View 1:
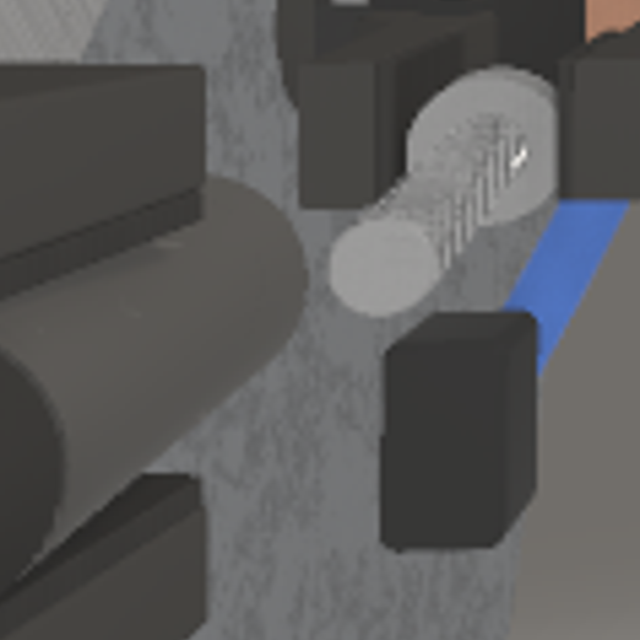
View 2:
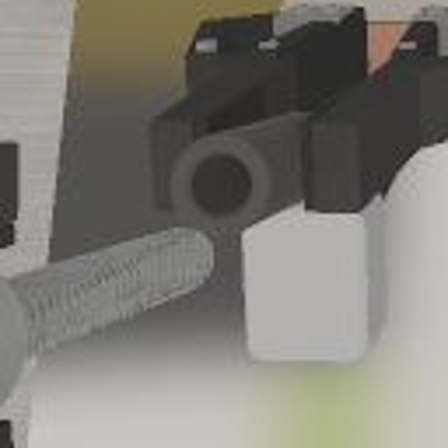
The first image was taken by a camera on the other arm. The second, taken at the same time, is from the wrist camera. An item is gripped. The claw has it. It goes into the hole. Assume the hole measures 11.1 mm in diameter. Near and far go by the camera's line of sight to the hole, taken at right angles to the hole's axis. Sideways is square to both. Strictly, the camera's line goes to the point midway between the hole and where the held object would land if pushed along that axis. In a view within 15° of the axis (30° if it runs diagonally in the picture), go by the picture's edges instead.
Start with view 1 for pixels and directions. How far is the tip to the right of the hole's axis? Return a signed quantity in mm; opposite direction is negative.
7.0

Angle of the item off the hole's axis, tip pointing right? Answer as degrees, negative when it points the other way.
4.1

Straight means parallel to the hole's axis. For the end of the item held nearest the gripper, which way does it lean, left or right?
left

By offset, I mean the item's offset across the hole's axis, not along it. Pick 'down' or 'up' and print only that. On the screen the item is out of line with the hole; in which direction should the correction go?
up

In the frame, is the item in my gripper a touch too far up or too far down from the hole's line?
down
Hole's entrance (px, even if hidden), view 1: (187, 283)
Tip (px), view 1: (381, 268)
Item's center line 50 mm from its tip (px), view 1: (484, 154)
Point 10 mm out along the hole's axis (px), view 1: (240, 248)
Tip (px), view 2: (184, 258)
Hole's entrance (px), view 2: (219, 185)
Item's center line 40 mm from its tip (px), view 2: (13, 319)
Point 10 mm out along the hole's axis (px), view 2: (191, 195)
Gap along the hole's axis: 23.9 mm
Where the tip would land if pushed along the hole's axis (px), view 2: (251, 225)
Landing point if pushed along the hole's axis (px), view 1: (282, 353)

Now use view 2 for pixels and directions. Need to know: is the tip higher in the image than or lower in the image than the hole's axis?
Lower

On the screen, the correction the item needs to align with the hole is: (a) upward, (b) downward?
(a) upward
